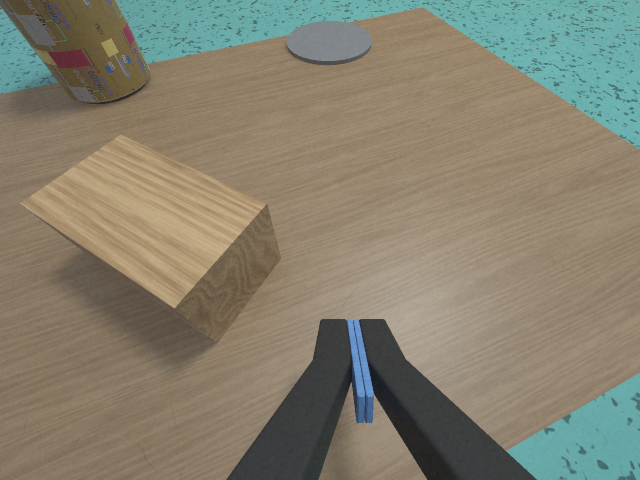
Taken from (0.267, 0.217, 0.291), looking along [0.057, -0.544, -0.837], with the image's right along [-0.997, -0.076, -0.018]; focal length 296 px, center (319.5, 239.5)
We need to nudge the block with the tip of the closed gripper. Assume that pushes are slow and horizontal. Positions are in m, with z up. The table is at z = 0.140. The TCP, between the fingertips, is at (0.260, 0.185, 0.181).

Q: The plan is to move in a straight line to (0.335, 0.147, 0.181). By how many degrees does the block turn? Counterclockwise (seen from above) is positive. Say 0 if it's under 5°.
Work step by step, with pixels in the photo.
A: The push goes from (352, 330) to (187, 235).
In the photo, it goes mostly left.
The center of mass is at (166, 234). Projected to the push's height, it's at (151, 215).
The push's line passes through the center of mass.
Pushing left, through the center of mass, slides it with almost no turn.
Answer: 0

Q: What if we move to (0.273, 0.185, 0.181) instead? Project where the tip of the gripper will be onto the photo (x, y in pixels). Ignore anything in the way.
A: (316, 327)

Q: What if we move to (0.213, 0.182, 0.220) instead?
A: (550, 286)
